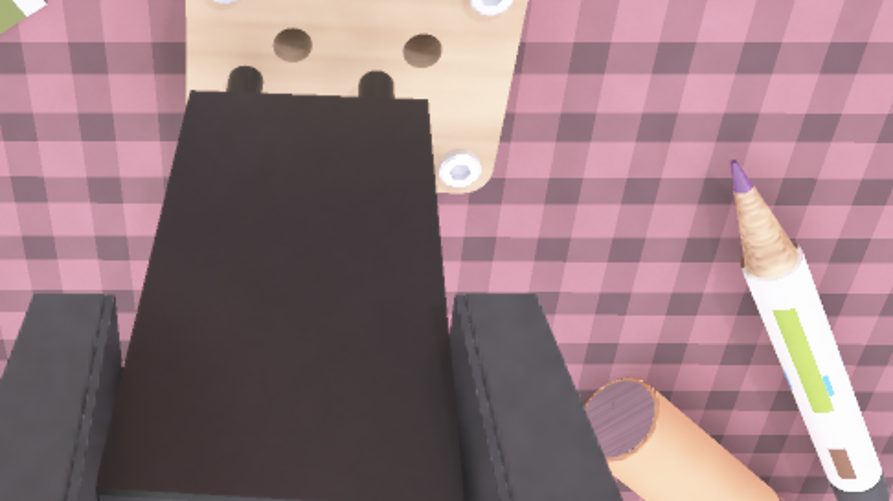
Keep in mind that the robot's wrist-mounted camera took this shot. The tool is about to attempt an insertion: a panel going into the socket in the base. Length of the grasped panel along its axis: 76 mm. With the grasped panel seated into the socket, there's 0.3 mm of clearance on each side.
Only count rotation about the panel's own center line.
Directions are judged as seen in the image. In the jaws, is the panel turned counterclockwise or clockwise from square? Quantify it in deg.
0°
